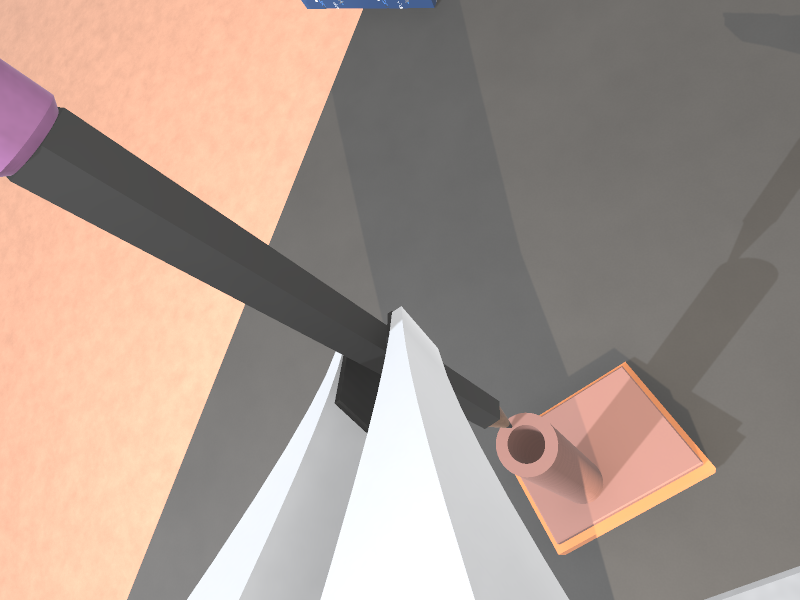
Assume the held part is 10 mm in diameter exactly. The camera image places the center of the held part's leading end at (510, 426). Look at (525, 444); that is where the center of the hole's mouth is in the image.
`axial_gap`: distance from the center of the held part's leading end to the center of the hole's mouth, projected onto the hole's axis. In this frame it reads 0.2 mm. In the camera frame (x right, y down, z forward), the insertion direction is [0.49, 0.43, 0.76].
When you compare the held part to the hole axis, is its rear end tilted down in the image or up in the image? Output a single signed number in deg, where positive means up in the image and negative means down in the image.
0
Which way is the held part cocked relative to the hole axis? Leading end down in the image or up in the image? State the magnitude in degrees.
0°
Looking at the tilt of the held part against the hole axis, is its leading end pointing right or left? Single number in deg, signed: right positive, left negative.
3
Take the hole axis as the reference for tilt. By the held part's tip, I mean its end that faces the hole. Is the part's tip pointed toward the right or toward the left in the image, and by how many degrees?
Toward the right, 3°
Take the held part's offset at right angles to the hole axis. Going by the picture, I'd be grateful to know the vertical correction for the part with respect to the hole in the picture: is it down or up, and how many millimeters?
Down, 5.8 mm
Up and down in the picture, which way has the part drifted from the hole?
Up
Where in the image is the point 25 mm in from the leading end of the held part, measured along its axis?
(477, 406)
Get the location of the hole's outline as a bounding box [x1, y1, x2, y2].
[507, 424, 545, 463]
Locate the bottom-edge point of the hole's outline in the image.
(528, 463)
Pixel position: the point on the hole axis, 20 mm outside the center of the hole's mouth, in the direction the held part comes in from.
(504, 429)
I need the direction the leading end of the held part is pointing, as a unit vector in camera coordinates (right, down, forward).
[0.53, 0.41, 0.74]
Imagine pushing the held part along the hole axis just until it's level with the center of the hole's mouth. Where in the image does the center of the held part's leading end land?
(511, 426)
